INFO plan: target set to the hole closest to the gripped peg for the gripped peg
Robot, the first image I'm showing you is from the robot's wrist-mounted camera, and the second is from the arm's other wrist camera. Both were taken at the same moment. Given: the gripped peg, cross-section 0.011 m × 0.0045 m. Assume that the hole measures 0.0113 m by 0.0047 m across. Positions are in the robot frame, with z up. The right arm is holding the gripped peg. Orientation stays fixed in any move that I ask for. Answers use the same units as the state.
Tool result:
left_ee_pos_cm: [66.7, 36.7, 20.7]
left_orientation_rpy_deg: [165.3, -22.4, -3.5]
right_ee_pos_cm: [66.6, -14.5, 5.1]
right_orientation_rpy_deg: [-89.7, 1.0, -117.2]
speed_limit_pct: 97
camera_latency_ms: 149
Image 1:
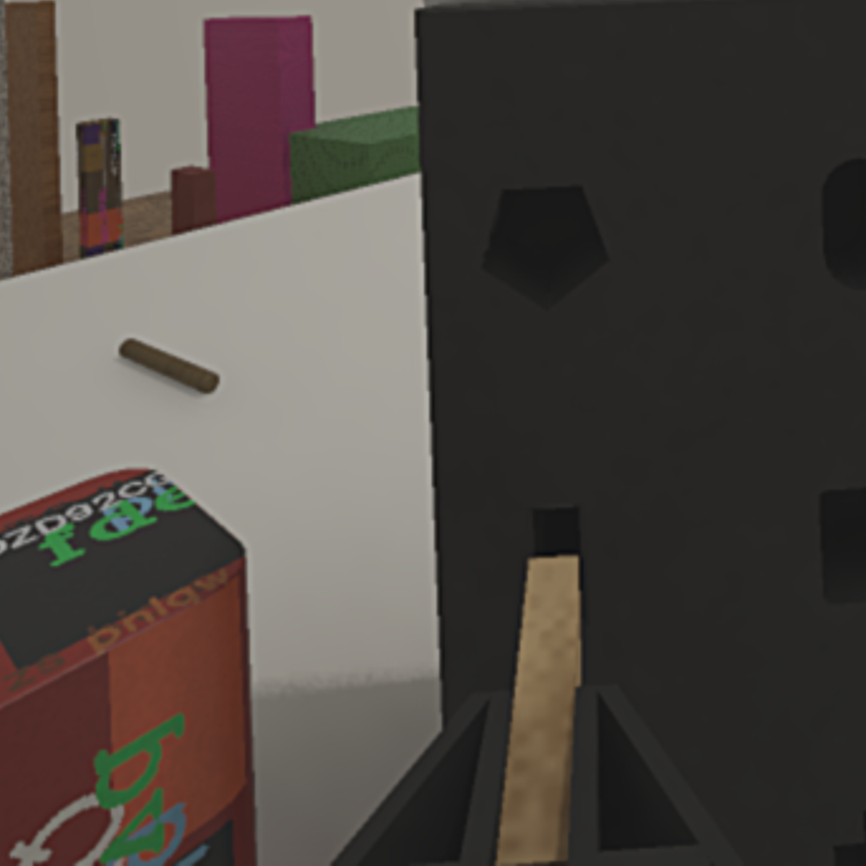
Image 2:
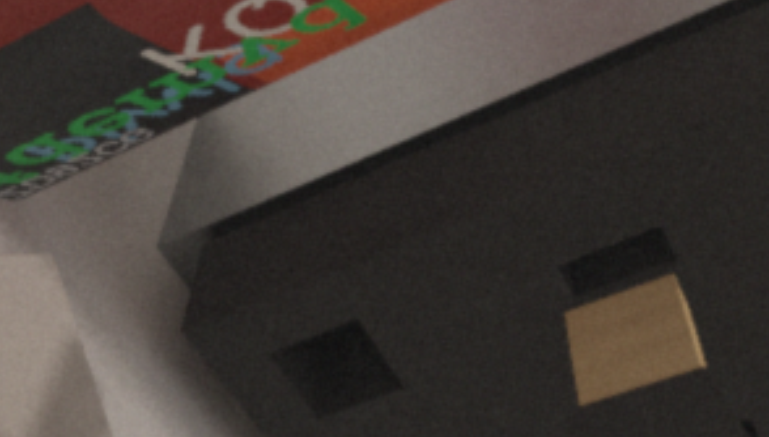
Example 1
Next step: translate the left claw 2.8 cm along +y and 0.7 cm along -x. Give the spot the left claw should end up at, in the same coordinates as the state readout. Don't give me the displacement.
[66.0, 39.5, 20.7]

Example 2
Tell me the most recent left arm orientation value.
[165.3, -22.4, -3.5]
